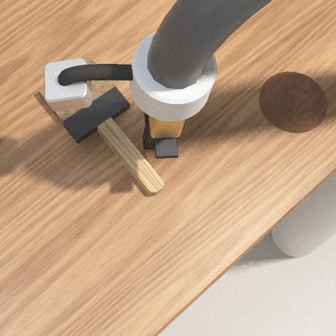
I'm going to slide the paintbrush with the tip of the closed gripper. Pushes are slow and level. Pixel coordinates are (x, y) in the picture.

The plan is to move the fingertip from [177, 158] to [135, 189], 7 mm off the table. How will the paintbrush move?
It slides, and turns clockwise by about 20° (seen from above).
